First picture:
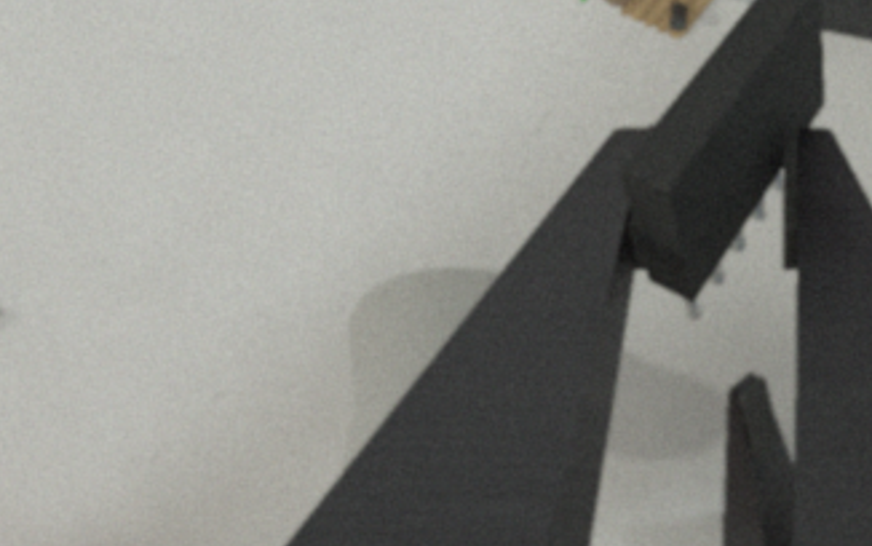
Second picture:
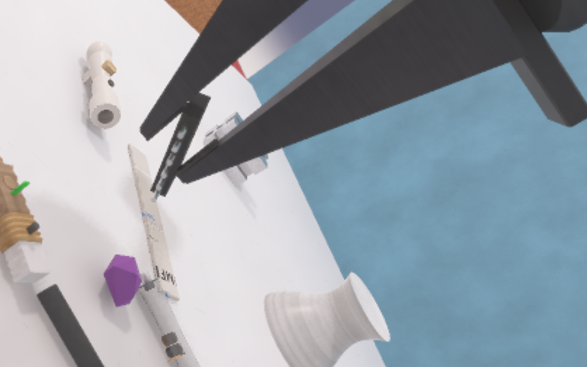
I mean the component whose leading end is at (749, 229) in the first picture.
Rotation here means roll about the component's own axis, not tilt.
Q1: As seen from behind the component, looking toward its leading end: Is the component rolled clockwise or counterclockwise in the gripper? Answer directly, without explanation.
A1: clockwise
